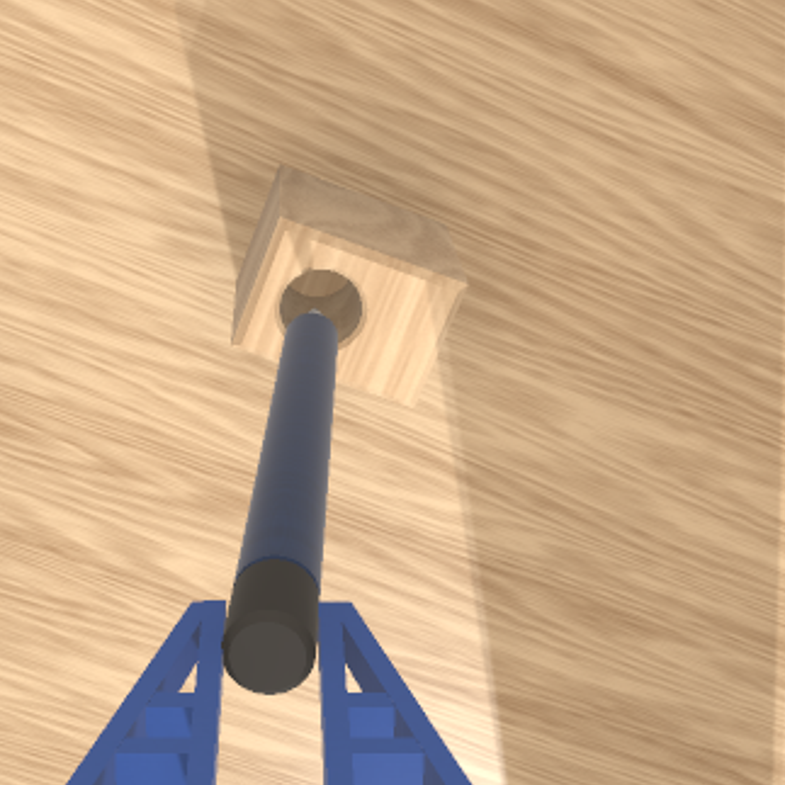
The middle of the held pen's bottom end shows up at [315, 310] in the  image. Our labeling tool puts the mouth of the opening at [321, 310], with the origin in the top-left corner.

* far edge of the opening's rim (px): [323, 348]
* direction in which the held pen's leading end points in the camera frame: [0.03, -0.30, 0.95]
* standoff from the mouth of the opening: 1.9 mm
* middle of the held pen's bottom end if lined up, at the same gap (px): [321, 313]
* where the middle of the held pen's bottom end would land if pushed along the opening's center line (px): [315, 307]

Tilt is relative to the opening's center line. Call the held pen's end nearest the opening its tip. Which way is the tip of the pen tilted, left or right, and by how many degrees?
Right, 3 degrees

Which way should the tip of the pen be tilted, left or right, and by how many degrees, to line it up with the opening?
Left, 3 degrees

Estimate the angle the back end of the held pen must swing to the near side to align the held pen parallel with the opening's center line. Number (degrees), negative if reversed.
-6
